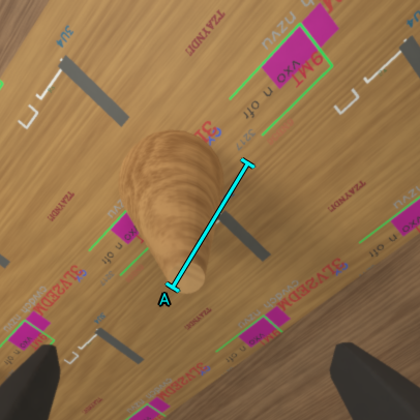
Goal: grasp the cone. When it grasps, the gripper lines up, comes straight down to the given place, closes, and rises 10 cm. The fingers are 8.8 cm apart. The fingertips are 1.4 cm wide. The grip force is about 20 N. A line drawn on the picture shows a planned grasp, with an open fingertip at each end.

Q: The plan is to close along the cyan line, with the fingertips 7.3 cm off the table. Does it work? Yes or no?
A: No
